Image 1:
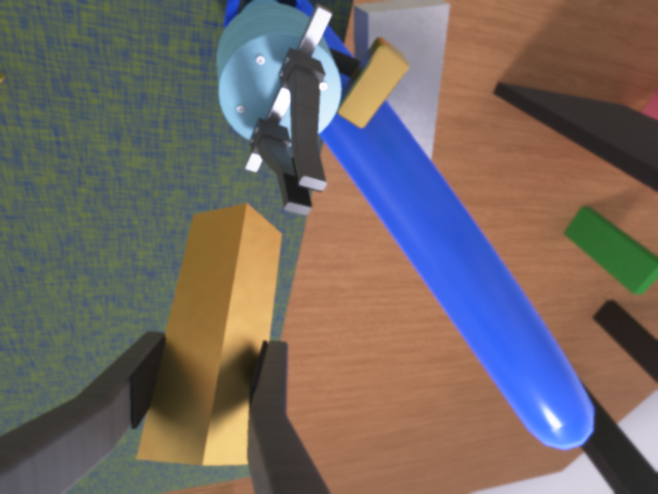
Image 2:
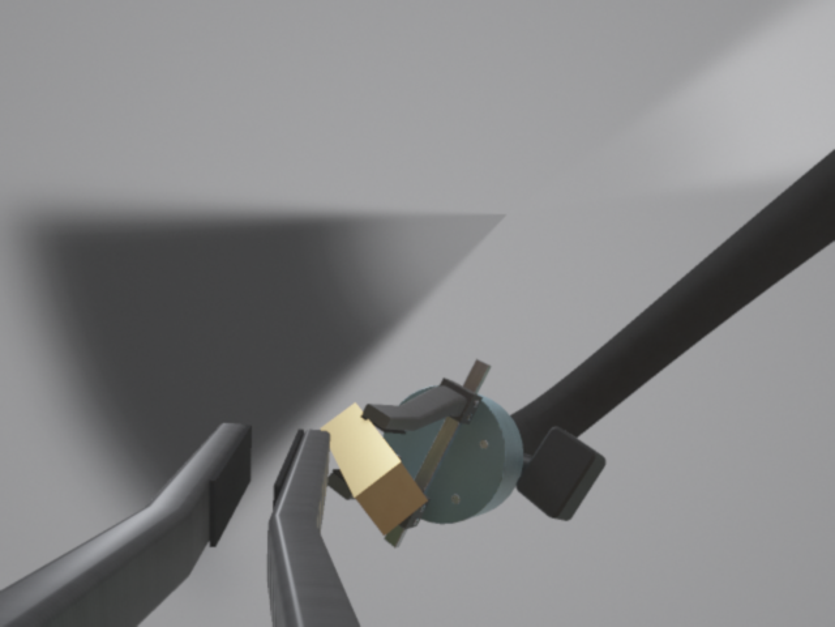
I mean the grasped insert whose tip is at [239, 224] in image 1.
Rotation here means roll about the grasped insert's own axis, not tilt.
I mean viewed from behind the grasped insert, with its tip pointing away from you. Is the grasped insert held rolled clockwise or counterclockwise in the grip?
counterclockwise

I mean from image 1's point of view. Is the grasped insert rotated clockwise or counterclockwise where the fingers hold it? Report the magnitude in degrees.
29° counterclockwise

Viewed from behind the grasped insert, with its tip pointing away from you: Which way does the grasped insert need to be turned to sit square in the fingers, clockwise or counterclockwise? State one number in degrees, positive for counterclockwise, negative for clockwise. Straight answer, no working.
-29
